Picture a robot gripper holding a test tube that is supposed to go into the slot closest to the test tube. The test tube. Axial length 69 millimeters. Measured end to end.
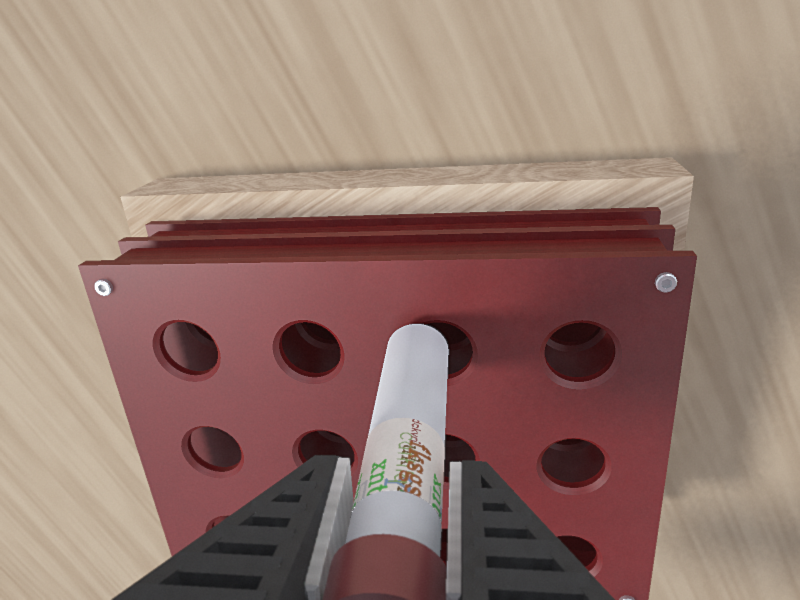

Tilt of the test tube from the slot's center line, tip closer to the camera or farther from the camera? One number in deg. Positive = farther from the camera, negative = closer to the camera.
-1

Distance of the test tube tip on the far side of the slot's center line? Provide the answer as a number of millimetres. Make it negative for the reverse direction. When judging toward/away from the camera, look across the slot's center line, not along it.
-2

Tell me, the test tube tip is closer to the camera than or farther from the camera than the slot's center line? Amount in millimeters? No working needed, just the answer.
Closer, 2 mm

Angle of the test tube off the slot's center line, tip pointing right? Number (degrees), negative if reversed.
-3

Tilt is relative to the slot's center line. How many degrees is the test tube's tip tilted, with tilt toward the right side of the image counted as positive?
-3°
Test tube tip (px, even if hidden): (417, 348)
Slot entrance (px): (439, 354)
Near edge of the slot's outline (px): (445, 325)
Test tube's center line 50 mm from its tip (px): (396, 519)
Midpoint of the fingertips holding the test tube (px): (401, 488)
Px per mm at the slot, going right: 4.3
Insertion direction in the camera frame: [0.15, -0.43, 0.89]
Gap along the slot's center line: 3 mm
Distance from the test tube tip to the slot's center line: 5 mm
